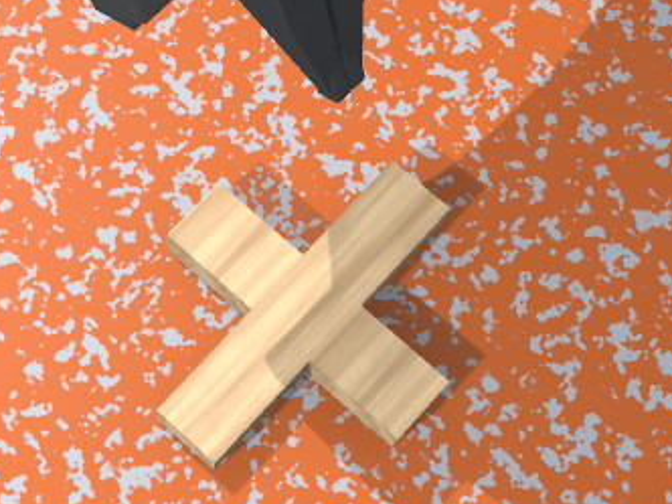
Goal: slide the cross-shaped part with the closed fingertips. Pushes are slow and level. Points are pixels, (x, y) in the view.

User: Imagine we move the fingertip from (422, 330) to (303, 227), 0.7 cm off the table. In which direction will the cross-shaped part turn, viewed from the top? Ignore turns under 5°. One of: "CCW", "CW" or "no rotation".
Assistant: CCW
